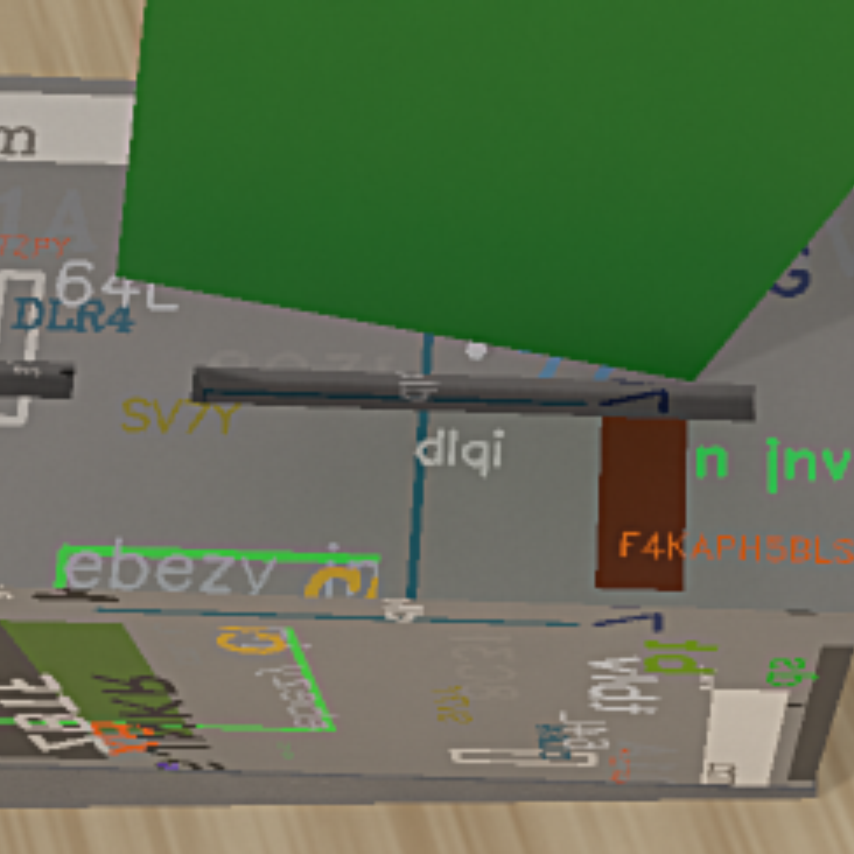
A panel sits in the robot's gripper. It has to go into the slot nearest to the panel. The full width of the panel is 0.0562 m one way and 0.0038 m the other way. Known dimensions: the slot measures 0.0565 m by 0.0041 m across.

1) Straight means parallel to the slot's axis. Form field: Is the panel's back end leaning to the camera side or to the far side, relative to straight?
The back end leans 9° to the camera side.

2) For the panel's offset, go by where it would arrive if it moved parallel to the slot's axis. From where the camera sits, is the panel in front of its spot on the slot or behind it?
behind

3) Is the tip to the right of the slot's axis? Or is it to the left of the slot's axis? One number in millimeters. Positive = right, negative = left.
-4.1

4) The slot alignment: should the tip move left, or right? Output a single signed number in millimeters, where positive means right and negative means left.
4.1

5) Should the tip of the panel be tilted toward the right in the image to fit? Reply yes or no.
yes

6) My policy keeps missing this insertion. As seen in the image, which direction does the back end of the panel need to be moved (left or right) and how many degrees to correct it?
Left, 16 degrees

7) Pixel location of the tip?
x=419, y=314

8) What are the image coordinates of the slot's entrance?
x=475, y=393

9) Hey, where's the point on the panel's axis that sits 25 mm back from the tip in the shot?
x=476, y=187

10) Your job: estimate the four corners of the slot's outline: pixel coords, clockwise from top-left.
x=194, y=366, x=756, y=384, x=755, y=421, x=190, y=403

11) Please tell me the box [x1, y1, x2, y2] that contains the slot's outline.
[190, 366, 756, 421]

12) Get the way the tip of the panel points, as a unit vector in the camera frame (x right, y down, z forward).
[-0.32, 0.17, 0.93]

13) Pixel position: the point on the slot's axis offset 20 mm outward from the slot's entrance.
x=458, y=282

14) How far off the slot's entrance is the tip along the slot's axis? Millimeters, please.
8.6 mm

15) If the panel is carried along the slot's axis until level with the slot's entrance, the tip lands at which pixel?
x=427, y=361

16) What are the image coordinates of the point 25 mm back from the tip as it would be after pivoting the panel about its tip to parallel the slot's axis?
x=388, y=152
